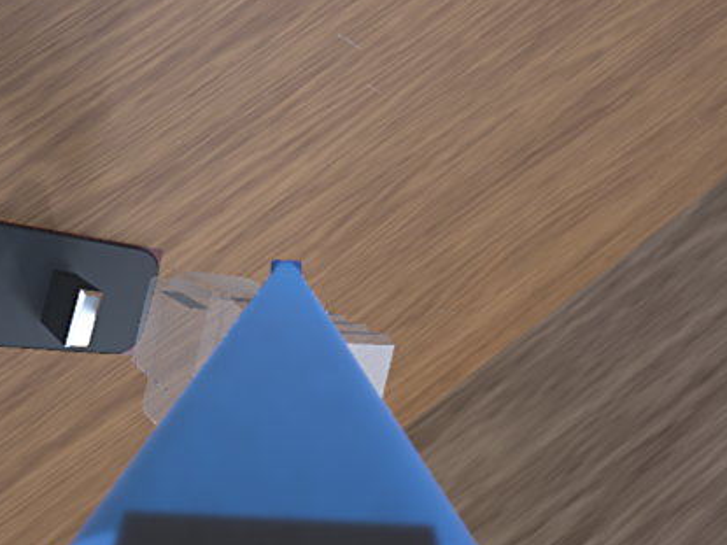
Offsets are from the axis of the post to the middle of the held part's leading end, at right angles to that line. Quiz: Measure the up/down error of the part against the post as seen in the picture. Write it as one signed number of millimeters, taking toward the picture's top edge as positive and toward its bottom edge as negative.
+1.6 mm
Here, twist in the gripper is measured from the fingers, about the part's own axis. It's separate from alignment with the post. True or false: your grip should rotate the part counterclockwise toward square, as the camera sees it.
True
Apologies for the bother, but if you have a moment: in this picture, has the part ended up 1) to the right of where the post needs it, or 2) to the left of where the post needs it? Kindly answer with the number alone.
1
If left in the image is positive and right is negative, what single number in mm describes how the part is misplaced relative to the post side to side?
-16.9 mm
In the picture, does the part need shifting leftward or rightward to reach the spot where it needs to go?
It needs shifting leftward.
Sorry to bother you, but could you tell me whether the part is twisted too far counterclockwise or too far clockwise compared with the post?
Counterclockwise
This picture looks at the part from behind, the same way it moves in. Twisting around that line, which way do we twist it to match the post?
Clockwise.
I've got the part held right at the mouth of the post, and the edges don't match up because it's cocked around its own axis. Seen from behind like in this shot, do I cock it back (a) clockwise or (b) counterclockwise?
a
